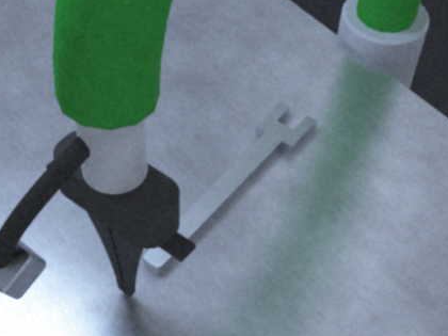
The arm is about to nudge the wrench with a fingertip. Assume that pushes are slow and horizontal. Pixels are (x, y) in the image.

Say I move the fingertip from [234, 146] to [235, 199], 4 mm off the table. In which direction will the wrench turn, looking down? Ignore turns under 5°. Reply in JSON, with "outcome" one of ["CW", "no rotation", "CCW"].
{"outcome": "no rotation"}

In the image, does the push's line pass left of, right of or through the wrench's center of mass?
Through it

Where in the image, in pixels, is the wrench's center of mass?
[236, 178]

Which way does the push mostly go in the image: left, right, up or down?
down
